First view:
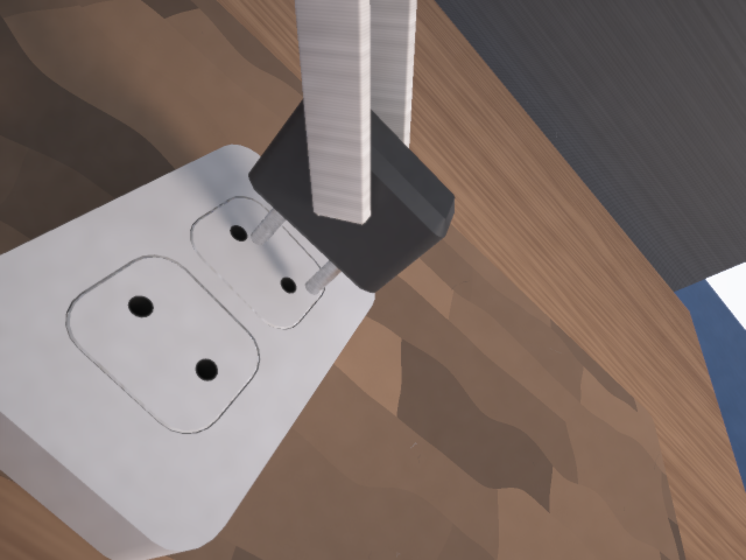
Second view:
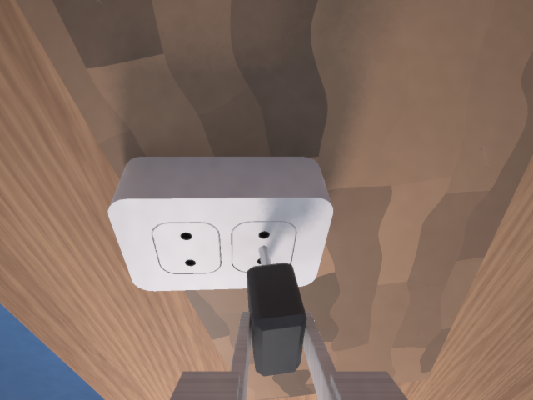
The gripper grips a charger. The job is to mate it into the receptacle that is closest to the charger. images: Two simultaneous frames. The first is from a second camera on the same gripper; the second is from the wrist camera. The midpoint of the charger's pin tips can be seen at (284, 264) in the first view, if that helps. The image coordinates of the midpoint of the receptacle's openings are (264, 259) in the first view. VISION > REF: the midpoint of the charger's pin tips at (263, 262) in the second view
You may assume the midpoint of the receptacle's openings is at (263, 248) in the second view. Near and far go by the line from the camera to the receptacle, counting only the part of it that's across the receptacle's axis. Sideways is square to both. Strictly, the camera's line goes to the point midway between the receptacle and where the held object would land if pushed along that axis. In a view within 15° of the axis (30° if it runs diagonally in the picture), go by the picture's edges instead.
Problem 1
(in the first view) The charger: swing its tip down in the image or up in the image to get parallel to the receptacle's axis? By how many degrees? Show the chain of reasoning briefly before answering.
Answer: Tip at (284, 264)
30 mm back along its center line: (353, 192)
If it were straight, that would be at (354, 201)
The difference has a component of 7.3 px up in the image
At about 4.48 px/mm, that's 7.3 / 4.48 = 1.6 mm
Its rear end leans asin(1.6 / 30) = 3° that way, so its tip points down in the image
So: Up, 3°
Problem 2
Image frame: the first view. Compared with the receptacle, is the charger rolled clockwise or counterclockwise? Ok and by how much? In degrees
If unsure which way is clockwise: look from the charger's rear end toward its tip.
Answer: Counterclockwise, 3°
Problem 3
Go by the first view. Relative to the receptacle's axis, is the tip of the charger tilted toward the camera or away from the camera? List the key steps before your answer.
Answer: If it were straight, the charger would be seen about 45° from end-on
It's seen about 49° from end-on
Its rear end leans 49 - 45 = 4° away from the camera, so its tip points toward the camera
So: Toward
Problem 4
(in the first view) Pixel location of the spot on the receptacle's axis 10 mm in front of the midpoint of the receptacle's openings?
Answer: (283, 240)
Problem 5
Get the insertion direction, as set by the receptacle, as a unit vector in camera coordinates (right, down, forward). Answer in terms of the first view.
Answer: [-0.64, 0.45, 0.63]
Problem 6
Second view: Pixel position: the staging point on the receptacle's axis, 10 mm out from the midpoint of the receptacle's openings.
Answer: (264, 265)
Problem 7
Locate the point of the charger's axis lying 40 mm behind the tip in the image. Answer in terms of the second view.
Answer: (278, 342)
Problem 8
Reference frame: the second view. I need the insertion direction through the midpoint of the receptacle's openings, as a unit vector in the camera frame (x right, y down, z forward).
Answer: [-0.06, -0.67, 0.74]
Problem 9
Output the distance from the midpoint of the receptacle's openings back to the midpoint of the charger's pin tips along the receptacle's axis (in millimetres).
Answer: 4.3 mm
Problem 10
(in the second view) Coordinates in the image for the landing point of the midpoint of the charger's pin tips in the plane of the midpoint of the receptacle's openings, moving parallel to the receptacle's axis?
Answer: (262, 254)
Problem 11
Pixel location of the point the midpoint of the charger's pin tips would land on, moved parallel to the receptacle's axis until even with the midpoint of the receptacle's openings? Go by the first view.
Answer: (276, 272)
